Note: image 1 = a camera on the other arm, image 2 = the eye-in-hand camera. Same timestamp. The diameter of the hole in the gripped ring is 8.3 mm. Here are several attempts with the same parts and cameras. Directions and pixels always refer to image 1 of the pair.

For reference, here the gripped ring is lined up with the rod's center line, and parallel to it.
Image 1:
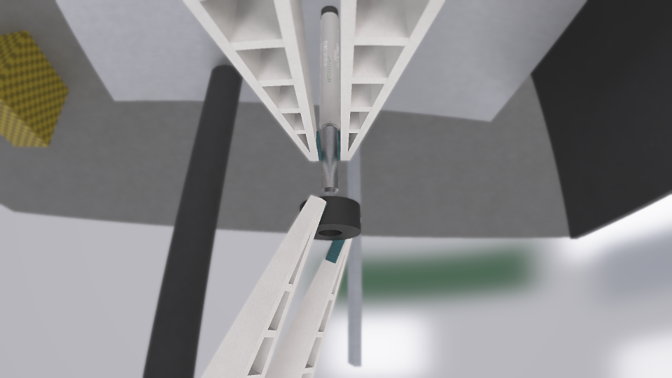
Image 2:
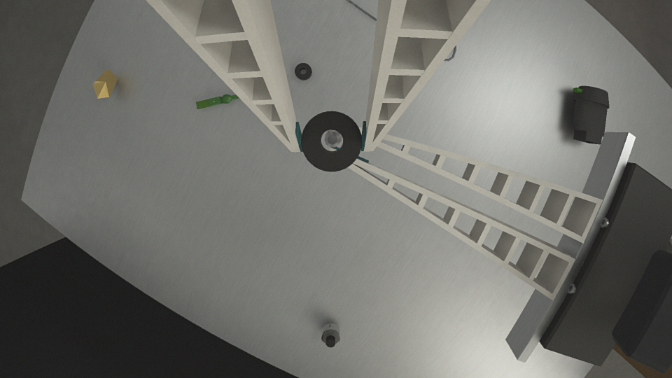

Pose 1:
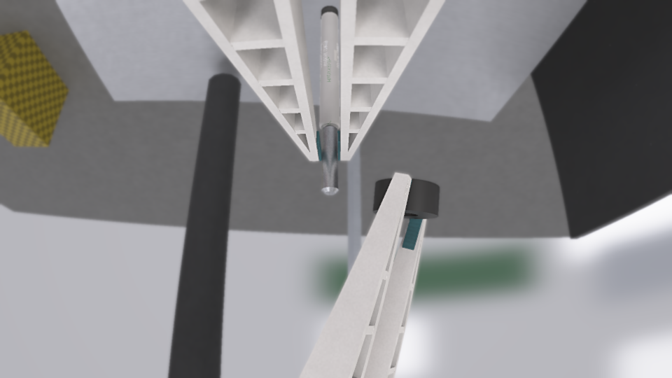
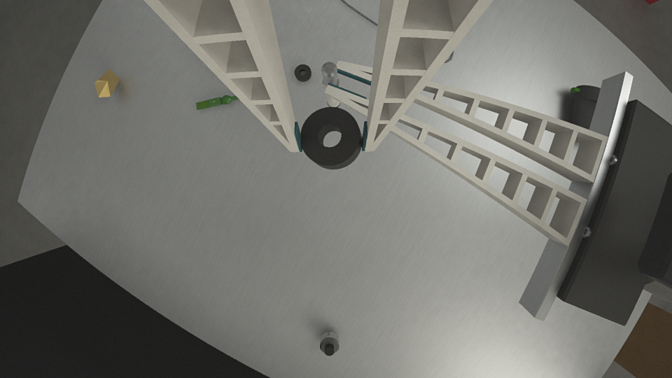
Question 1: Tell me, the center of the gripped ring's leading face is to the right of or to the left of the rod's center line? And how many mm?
26.7 mm right
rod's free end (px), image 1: (330, 193)
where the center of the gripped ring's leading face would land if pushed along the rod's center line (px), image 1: (406, 177)
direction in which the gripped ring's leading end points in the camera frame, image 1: [0.10, -0.98, 0.18]

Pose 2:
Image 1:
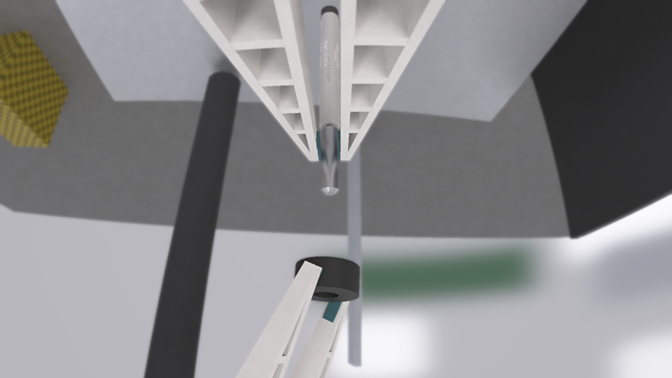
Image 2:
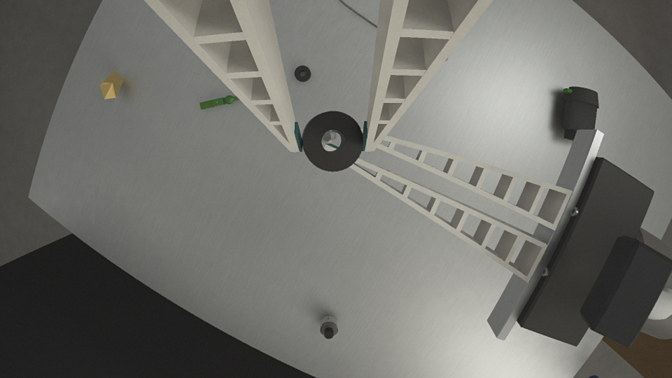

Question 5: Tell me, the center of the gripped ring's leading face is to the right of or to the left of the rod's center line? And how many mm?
0.9 mm left
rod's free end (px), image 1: (330, 193)
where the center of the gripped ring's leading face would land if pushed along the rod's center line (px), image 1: (327, 191)
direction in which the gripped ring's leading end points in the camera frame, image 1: [0.05, -0.87, 0.49]
